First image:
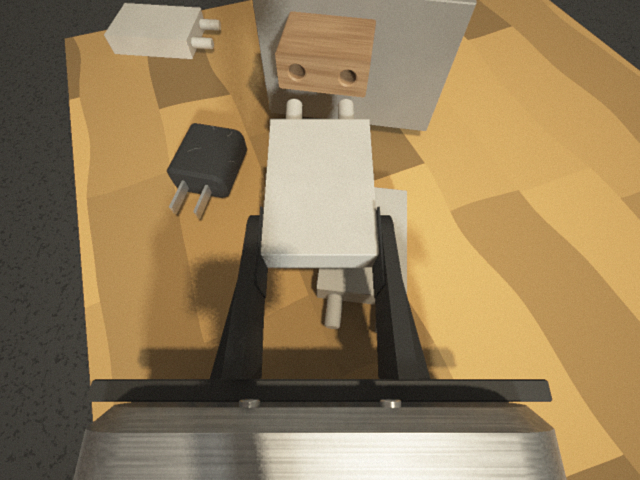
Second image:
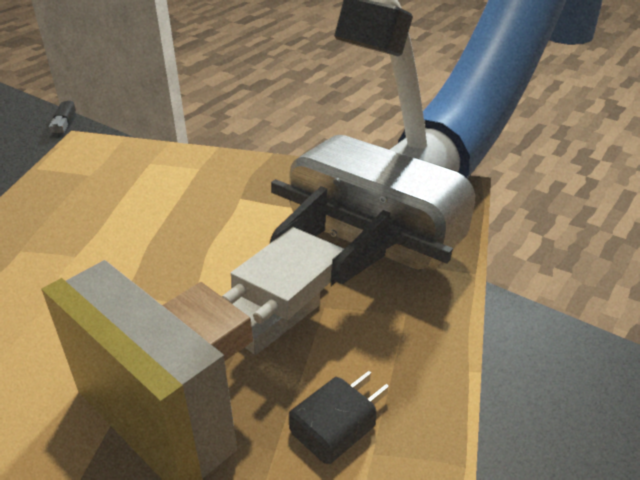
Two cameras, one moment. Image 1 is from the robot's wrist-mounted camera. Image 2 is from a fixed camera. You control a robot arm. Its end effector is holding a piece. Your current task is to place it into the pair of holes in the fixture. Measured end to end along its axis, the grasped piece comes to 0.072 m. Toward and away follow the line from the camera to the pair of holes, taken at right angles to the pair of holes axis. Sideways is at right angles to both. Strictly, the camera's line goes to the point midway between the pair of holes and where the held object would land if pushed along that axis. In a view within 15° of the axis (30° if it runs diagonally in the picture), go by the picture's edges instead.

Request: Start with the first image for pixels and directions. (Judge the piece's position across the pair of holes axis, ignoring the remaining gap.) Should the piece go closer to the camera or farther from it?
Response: Closer
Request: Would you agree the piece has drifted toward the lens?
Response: No
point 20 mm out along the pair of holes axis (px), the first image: [314, 108]
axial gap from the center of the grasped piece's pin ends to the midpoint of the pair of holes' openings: 9.5 mm
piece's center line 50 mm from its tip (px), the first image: [319, 206]
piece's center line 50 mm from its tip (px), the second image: [297, 264]
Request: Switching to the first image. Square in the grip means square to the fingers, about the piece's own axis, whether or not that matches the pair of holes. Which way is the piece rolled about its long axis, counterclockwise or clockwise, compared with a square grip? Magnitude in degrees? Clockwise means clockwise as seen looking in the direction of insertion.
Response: 0 degrees
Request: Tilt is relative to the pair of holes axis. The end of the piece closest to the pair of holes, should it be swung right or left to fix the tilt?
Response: It should be swung right.
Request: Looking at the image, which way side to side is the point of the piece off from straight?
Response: Left
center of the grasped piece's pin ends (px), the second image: [240, 310]
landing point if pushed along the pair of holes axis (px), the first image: [323, 89]
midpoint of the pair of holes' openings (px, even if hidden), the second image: [226, 311]
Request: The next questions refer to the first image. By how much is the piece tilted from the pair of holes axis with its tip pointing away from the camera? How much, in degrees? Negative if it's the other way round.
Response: -3
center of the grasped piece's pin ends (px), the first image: [319, 104]
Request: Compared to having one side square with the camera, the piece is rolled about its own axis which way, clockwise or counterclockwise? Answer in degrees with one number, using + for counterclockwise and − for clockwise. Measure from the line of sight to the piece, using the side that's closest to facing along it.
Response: 0
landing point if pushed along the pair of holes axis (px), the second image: [226, 319]
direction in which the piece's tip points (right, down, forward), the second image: [-0.57, 0.45, -0.69]
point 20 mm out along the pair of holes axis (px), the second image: [255, 291]
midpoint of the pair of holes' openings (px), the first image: [322, 75]
